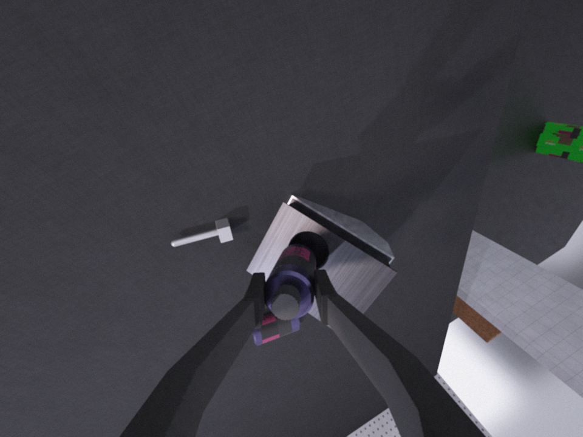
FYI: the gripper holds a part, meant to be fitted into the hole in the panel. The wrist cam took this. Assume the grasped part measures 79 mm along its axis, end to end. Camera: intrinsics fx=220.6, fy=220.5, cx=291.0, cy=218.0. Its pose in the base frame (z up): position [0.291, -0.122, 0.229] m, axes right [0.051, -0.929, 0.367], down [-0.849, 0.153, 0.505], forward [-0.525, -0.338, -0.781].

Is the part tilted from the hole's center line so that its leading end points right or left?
left
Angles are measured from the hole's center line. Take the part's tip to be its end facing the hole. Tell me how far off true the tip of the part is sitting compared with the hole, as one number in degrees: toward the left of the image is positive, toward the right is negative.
8.7°
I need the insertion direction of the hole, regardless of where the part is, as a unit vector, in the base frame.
[-0.31, -0.60, -0.74]
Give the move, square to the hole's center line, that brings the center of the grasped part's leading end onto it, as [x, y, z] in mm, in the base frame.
[10.1, -7.9, 2.2]
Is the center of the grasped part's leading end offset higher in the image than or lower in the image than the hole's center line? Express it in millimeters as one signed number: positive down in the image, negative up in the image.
9
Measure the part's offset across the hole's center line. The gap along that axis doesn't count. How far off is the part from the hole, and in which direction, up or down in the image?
9 mm down
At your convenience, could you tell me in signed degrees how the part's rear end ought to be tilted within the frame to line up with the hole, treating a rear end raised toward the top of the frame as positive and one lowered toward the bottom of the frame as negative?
-2.9°
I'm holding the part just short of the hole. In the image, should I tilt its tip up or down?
Up
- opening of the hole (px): (308, 251)
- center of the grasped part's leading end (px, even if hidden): (297, 260)
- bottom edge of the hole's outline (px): (307, 269)
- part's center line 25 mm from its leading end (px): (294, 271)
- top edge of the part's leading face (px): (298, 245)
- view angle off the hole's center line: 23.4 degrees
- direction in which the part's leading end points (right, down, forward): [0.13, -0.16, 0.98]
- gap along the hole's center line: 3 mm
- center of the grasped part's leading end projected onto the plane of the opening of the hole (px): (298, 259)
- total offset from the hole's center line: 13 mm
